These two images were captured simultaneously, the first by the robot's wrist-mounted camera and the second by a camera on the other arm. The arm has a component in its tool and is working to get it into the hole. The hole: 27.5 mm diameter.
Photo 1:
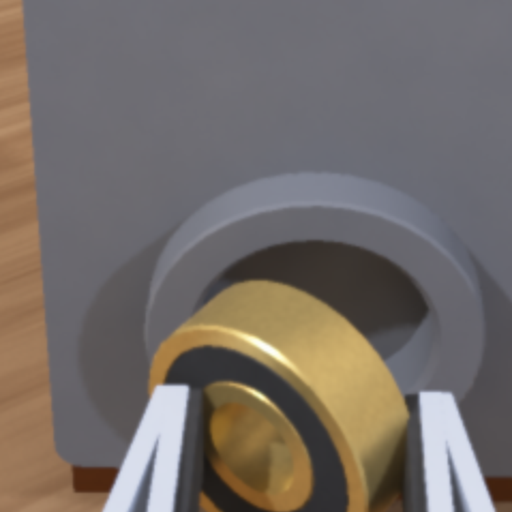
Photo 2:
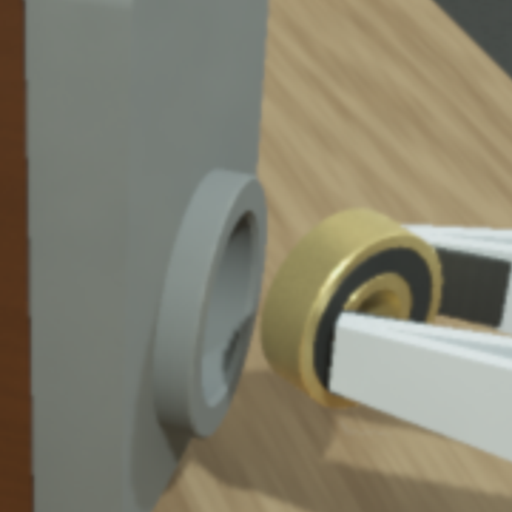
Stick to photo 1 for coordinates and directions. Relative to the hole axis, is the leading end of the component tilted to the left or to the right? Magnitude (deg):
34 degrees right
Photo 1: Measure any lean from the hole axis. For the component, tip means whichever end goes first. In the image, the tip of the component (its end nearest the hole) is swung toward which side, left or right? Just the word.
right
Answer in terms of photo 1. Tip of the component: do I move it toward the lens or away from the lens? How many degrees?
Toward the lens, 2°
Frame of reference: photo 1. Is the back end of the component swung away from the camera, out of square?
No
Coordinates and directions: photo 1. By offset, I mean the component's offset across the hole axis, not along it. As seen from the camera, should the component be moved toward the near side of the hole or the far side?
far
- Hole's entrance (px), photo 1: (314, 342)
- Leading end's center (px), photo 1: (301, 398)
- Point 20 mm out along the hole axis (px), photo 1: (312, 480)
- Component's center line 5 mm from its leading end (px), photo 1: (273, 426)
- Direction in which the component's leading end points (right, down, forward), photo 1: [0.56, -0.32, 0.76]
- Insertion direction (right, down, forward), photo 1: [0.01, -0.42, 0.91]
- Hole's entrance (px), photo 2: (231, 309)
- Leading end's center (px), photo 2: (332, 297)
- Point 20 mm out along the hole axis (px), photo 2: (363, 336)
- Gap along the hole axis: 15.1 mm
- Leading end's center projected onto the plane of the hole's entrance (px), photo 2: (231, 276)
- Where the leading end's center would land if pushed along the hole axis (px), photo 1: (304, 299)
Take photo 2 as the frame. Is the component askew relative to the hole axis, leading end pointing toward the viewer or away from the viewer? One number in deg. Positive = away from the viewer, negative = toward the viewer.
30
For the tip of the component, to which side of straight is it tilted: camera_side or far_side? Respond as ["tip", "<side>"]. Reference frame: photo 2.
["tip", "far_side"]
